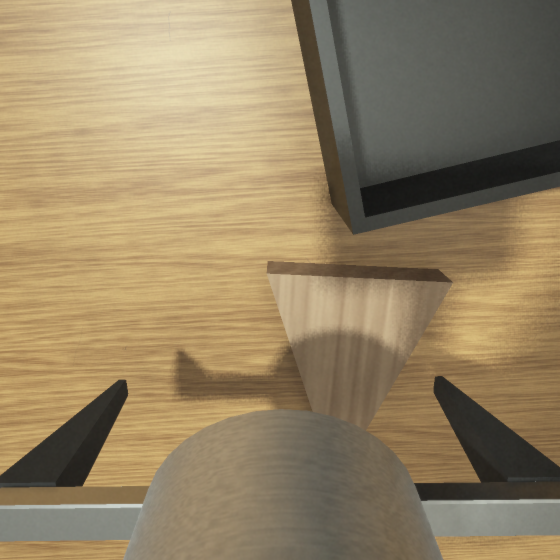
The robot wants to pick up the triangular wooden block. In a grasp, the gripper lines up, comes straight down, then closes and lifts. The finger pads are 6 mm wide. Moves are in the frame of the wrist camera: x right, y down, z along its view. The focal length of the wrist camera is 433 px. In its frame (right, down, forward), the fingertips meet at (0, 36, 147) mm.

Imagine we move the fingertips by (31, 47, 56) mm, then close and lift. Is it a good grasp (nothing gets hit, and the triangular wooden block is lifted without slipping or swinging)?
Yes.

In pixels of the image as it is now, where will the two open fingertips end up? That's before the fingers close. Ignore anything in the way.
(235, 458) and (457, 456)

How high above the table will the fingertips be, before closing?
5 mm

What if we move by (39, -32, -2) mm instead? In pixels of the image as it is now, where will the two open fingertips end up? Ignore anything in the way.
(241, 291) and (551, 287)

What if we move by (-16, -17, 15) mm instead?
(97, 331) and (376, 328)

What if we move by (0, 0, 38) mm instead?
(158, 364) and (402, 362)

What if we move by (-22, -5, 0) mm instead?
(61, 371) and (368, 367)

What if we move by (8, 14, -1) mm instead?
(149, 428) and (459, 425)

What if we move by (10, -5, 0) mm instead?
(158, 372) and (464, 368)
